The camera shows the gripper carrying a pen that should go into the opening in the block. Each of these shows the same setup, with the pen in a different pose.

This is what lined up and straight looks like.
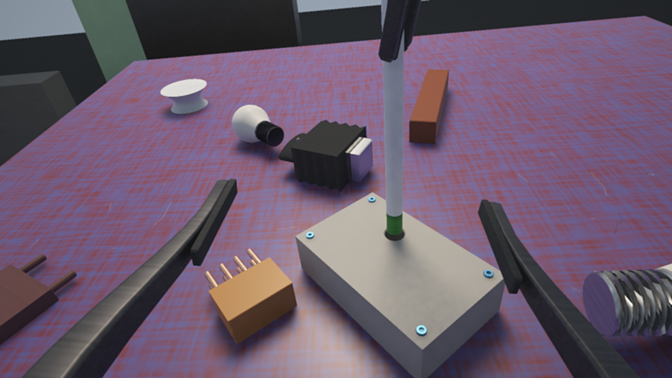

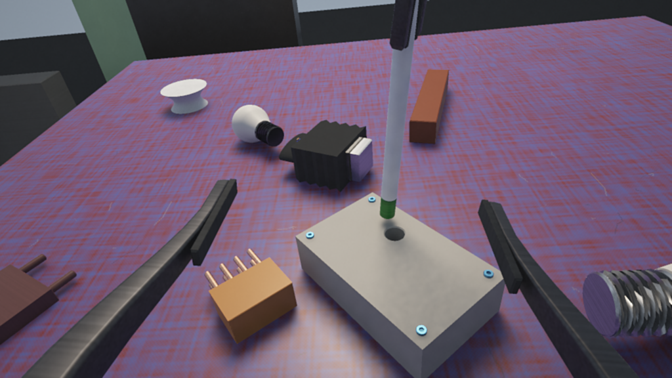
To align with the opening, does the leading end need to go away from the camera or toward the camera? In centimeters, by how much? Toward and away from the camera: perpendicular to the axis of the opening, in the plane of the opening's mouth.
toward, 1.0 cm
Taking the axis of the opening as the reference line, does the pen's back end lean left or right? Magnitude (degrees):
right, 5°
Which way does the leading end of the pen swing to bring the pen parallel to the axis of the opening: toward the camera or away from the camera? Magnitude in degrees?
toward, 2°

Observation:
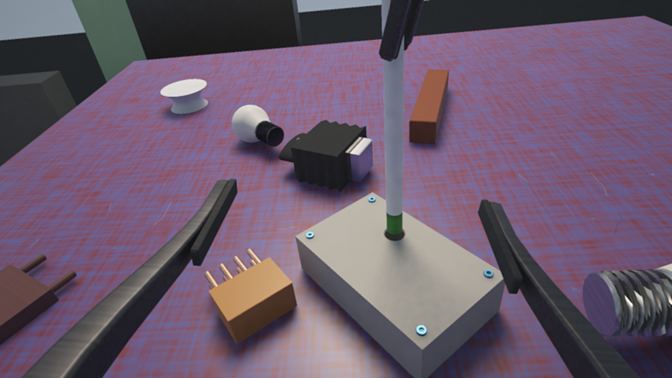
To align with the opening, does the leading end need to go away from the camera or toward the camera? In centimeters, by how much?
0.0 cm
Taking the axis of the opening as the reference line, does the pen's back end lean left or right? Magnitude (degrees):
0°
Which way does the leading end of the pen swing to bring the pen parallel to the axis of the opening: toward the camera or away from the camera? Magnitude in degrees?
0°

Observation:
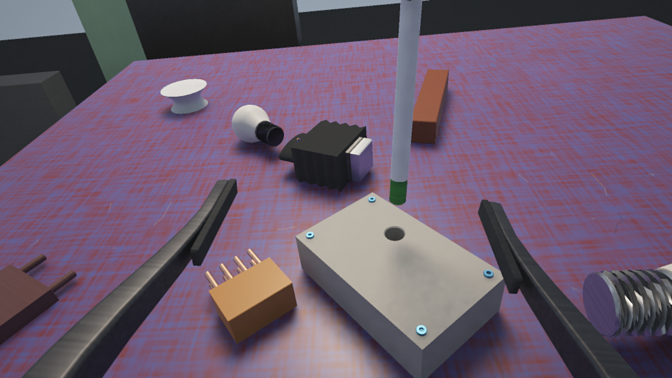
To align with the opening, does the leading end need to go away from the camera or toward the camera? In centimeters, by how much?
away, 0.1 cm
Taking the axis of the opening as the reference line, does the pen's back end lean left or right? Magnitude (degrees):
right, 4°
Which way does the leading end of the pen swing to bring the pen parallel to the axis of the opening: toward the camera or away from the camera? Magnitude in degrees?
away, 8°

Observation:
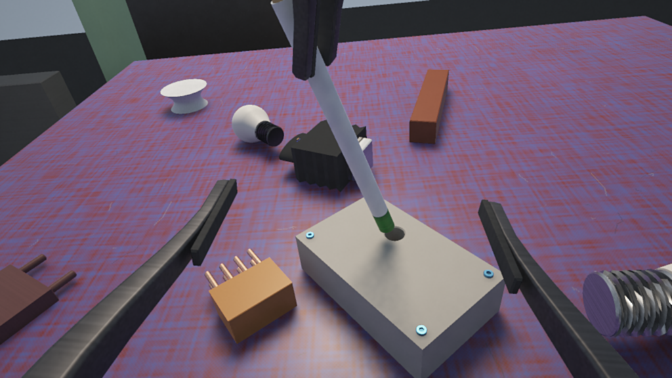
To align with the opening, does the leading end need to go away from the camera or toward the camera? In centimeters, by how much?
away, 0.3 cm
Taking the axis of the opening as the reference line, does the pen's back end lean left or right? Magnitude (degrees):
left, 16°
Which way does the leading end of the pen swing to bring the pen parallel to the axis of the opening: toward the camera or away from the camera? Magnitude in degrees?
toward, 8°

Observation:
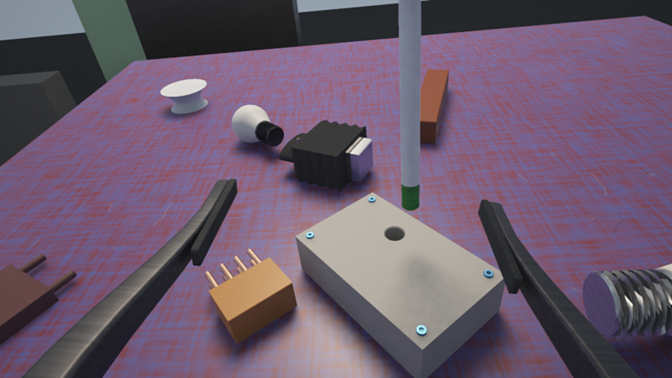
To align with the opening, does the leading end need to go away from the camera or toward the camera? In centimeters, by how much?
away, 0.7 cm
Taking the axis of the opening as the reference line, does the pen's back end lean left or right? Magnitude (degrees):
left, 1°
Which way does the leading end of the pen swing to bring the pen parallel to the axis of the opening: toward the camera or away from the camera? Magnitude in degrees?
away, 7°

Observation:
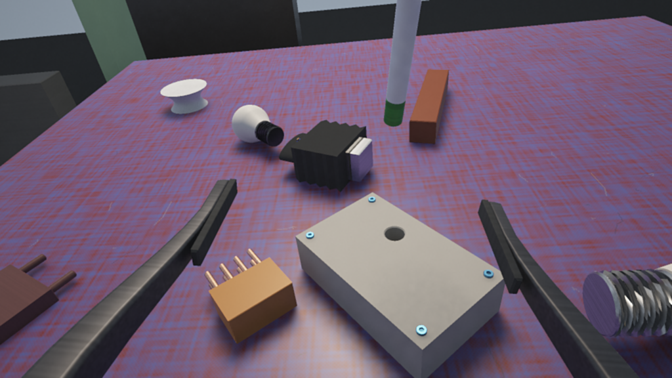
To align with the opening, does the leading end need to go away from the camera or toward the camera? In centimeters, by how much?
toward, 0.3 cm
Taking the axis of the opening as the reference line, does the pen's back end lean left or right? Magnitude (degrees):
right, 6°
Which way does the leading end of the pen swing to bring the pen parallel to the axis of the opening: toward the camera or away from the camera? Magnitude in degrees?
toward, 14°
